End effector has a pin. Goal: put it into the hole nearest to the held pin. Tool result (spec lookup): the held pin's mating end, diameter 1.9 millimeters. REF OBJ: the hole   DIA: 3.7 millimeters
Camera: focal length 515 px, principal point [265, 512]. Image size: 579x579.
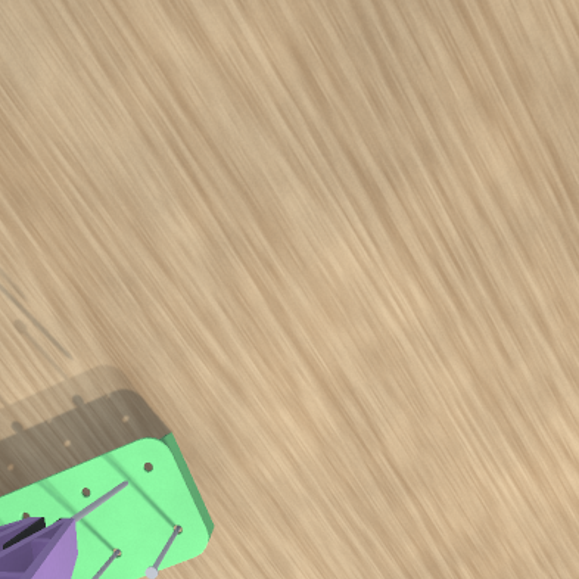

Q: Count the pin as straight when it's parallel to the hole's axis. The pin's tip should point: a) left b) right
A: a
